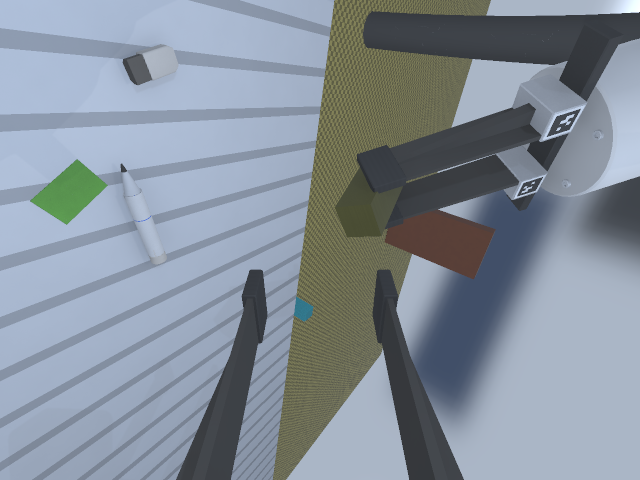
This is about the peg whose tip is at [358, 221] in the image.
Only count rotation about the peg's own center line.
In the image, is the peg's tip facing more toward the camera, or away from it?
Toward

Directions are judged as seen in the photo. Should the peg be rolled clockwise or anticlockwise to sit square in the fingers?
Clockwise

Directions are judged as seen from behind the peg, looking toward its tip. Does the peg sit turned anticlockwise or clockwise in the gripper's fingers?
Clockwise
